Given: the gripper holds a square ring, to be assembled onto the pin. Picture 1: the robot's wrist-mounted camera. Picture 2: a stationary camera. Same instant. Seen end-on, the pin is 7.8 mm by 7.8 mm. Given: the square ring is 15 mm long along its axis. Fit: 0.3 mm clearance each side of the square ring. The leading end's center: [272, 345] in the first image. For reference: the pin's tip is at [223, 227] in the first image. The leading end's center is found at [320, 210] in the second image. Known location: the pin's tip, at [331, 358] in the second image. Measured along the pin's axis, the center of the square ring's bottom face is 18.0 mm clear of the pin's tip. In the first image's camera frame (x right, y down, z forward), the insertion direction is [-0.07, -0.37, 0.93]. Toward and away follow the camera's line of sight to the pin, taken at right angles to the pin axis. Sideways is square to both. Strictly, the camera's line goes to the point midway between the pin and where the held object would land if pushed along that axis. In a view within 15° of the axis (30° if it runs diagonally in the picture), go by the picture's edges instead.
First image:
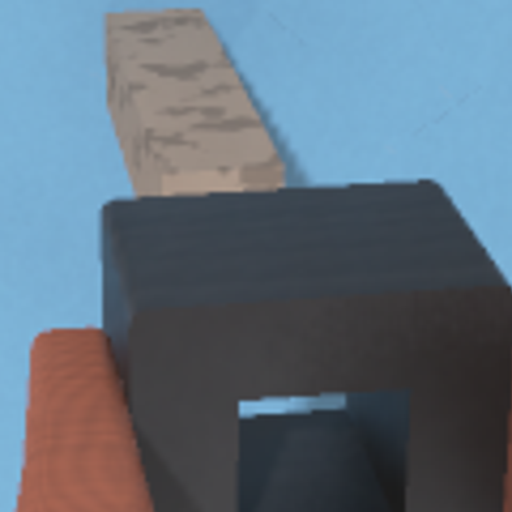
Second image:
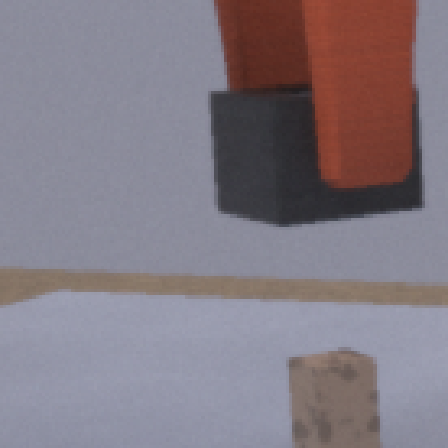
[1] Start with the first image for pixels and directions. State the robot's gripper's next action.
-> It's lined up and straight, so slide it straight on.
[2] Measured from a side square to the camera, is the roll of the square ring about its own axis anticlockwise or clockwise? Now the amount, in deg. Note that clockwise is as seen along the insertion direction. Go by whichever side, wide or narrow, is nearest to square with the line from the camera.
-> 20.0 deg clockwise
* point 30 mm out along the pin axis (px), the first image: [313, 452]
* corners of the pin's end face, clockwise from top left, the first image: [161, 174], [284, 166], [283, 280], [163, 288]
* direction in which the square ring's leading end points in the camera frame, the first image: [-0.07, -0.37, 0.93]
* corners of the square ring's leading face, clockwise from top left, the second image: [214, 212], [355, 194], [427, 208], [280, 228]
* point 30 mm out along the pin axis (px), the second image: [315, 109]
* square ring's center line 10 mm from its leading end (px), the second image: [314, 126]
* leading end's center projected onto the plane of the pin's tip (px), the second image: [329, 358]
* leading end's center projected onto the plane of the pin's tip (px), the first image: [223, 224]
